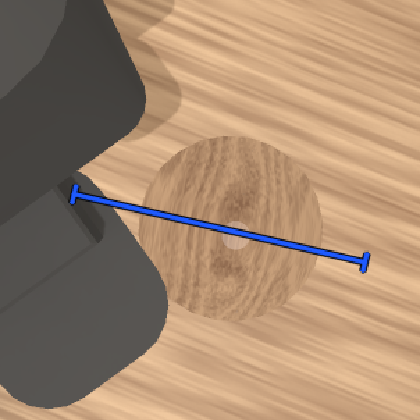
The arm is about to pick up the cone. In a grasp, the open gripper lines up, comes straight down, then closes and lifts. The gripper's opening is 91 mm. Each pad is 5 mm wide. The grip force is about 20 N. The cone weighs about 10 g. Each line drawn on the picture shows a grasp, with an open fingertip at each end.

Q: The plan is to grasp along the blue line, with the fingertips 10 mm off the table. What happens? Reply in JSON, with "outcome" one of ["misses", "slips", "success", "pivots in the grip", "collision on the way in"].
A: {"outcome": "slips"}
